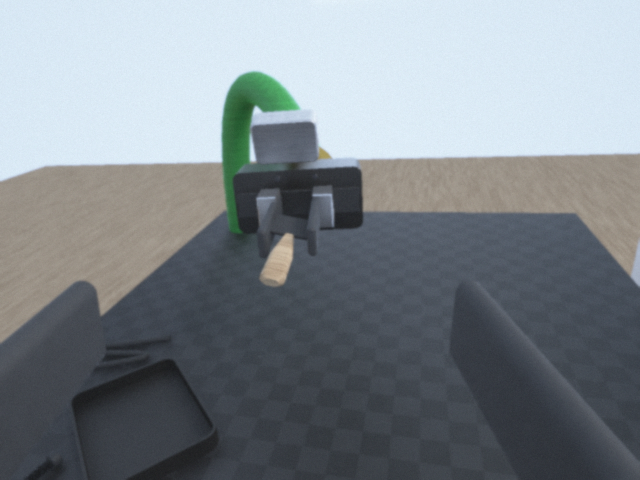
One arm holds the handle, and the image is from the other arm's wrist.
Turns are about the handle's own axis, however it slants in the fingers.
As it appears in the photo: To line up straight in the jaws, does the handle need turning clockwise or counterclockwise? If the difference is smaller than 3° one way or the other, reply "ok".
counterclockwise
